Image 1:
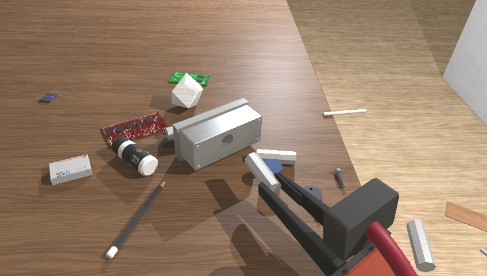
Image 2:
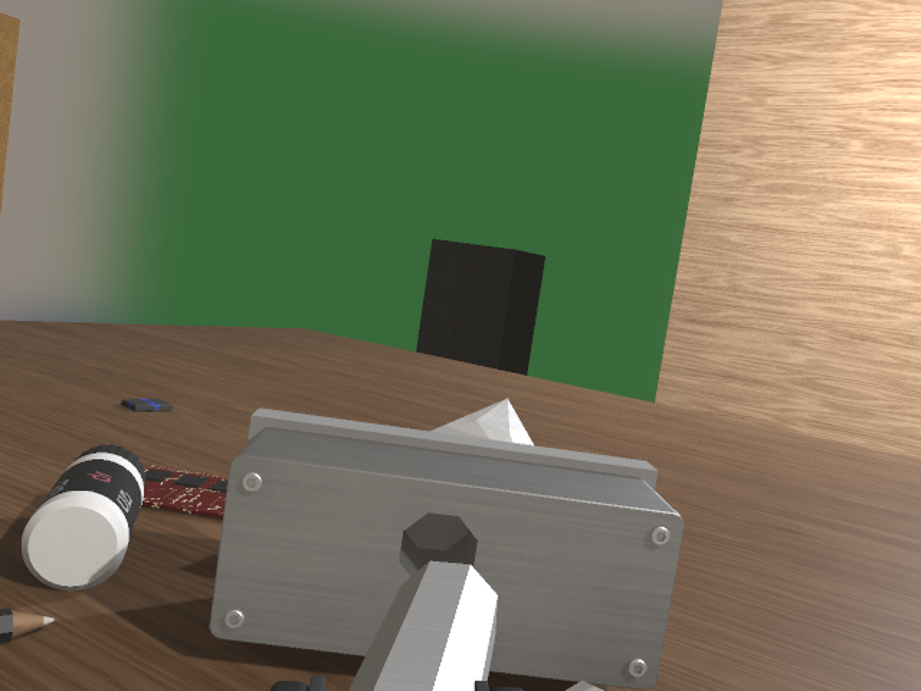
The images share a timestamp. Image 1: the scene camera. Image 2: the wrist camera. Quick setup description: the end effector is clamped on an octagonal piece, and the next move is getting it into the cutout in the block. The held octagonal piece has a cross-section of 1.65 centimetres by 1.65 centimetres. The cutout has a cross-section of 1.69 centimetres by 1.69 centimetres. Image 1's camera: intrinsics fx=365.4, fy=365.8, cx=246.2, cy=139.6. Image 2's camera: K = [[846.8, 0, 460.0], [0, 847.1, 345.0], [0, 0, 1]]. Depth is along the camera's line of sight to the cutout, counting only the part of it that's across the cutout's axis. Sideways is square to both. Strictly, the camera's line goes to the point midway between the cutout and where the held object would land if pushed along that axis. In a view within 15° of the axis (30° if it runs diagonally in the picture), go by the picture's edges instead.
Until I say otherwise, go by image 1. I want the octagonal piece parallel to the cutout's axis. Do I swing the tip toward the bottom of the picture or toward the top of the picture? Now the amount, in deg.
9 degrees down
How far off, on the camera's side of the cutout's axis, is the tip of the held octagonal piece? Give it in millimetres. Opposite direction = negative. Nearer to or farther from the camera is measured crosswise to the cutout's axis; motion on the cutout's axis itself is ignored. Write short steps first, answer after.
Image 1: tip at (251, 158), cutout at (227, 140)
Image 2: tip at (447, 610), cutout at (438, 551)
Let g be the gap along the axis, d the offset away from image 1's camera, and s the offset downward in image 1
s ≈ -3.4 mm
In image 1 it looks 33.9 mm out along the axis: 0.78 g + 0.63 d = 33.9
In image 2 it looks 9.8 mm out along the axis: 0.33 g + 0.87 d + 0.38 s = 9.8
Solving: g = 47.8 mm, d = -5.4 mm
Answer: 5.4
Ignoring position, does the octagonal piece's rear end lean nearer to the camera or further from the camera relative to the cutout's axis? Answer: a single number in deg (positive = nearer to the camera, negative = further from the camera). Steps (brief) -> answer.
If it were straight, the octagonal piece would be seen about 56° from end-on
It's seen about 52° from end-on
Its rear end leans 56 - 52 = 4° nearer to the camera, so its tip points further from the camera
Answer: 4
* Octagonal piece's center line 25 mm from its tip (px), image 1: (261, 172)
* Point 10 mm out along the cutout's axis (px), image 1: (232, 144)
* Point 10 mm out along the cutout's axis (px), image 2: (439, 566)
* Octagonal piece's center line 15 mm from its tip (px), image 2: (434, 650)
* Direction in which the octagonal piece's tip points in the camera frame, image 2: [0.12, -0.10, 0.99]
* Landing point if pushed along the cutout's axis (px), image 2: (440, 523)
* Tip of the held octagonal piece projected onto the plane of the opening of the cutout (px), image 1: (227, 136)
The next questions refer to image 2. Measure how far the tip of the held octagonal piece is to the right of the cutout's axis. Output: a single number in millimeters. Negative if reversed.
1.0
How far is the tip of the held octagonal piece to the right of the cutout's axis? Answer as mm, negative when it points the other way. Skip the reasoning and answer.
1.0
